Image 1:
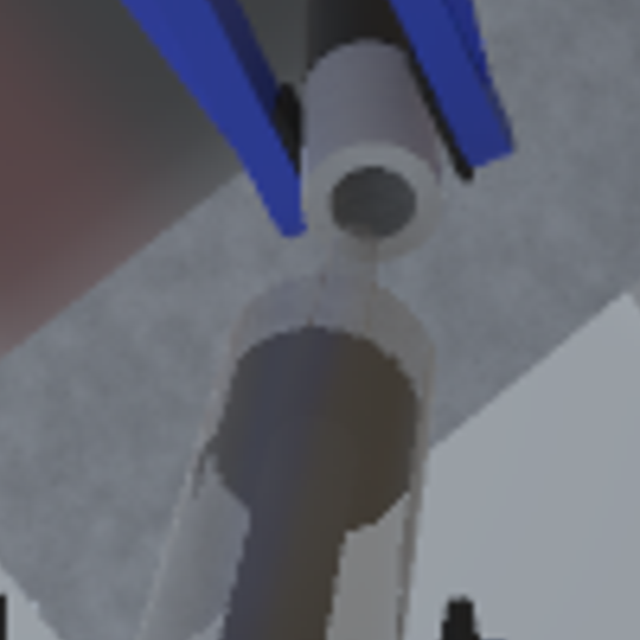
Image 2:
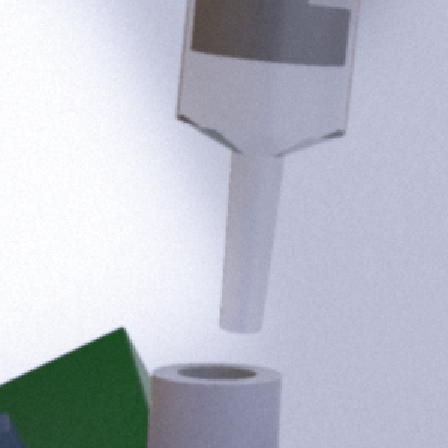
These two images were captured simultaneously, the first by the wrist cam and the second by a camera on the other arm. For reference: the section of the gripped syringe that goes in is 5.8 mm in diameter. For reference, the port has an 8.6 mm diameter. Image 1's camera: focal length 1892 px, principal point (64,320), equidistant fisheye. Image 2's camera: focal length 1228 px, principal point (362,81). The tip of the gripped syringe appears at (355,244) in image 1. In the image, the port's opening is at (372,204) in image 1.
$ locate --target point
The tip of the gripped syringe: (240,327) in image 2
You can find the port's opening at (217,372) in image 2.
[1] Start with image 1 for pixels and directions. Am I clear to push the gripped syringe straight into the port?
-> Not yet. Swing the gripped syringe's back end 6 deg right and 7 deg farther from the camera, pivoting on its tip. Move the gripped syringe 1.8 mm right and 1.4 mm closer to the camera. Then push it straight in.
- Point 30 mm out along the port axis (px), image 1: (379,398)
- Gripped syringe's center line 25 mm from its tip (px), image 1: (327,383)
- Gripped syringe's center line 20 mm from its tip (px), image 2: (259,146)
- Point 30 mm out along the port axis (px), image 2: (231,95)
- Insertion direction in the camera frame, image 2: [-0.04, 1.00, -0.07]
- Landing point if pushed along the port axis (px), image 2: (238,372)
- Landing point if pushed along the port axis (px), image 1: (354,216)
